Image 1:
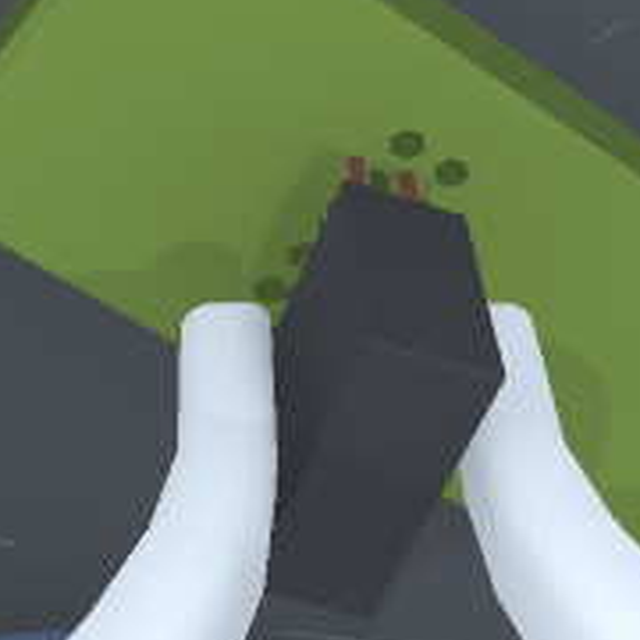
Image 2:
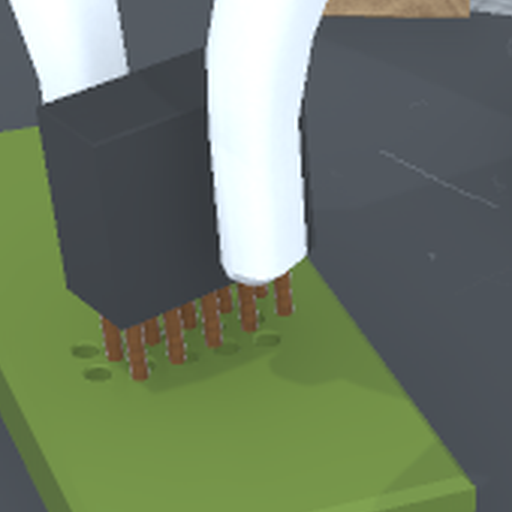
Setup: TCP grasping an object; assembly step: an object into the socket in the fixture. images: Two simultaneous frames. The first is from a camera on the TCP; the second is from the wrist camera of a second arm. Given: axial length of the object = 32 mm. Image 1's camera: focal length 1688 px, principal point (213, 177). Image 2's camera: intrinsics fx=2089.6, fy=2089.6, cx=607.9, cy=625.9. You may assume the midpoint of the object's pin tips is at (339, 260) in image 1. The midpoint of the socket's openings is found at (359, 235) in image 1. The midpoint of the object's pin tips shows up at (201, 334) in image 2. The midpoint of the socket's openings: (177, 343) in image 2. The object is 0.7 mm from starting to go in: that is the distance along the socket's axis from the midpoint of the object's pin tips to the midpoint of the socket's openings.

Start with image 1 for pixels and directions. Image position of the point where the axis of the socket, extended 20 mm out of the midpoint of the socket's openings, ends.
(371, 374)
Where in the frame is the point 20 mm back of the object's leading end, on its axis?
(357, 394)
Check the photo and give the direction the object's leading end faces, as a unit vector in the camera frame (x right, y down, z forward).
[-0.01, -0.52, 0.86]
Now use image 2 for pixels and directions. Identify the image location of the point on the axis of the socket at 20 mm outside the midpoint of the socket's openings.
(166, 191)
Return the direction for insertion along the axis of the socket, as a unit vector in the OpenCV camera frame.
[-0.07, 0.76, 0.65]
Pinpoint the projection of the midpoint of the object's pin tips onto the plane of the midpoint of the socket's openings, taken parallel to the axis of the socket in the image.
(201, 339)
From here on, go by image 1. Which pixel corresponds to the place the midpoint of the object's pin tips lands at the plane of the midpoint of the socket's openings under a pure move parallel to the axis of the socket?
(339, 255)
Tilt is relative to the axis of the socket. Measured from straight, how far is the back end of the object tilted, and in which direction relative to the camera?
2.1°, toward the camera
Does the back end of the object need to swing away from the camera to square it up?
Yes
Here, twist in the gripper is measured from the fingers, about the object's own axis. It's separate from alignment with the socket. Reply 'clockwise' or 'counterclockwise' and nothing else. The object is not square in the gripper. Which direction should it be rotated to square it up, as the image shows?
counterclockwise
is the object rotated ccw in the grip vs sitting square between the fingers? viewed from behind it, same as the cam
no
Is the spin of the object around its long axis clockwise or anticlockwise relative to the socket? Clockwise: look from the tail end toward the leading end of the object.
Anticlockwise
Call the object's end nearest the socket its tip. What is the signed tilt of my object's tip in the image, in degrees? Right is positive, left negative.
-2.0°
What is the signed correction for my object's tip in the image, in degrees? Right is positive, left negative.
2.0°
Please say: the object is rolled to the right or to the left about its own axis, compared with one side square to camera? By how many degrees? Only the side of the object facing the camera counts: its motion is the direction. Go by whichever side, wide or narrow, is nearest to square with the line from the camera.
28.0° right
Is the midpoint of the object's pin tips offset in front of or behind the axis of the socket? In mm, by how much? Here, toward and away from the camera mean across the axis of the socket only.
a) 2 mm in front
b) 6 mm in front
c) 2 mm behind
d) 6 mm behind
c
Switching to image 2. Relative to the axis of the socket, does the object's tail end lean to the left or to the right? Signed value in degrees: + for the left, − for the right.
2.8
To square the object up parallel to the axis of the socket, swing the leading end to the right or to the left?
Left
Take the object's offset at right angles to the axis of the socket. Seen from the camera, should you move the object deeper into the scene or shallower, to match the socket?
Shallower
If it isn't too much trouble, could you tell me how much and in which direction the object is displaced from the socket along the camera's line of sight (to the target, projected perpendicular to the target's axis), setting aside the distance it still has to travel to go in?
1 mm away from the camera
